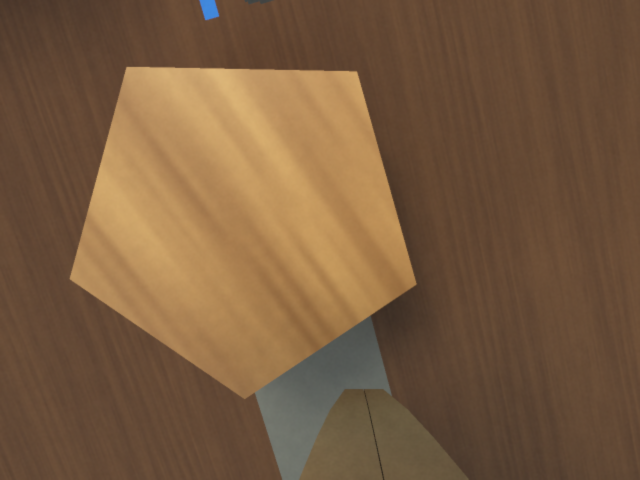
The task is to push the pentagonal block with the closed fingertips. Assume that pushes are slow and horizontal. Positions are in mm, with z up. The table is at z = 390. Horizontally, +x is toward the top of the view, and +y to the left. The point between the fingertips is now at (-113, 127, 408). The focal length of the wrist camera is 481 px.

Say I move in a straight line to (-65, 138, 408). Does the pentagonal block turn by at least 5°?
Yes.

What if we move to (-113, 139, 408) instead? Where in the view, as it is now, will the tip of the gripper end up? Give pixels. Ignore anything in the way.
(306, 397)

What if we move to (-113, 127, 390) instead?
(356, 363)

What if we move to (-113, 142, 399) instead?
(295, 379)

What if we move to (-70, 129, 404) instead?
(356, 199)
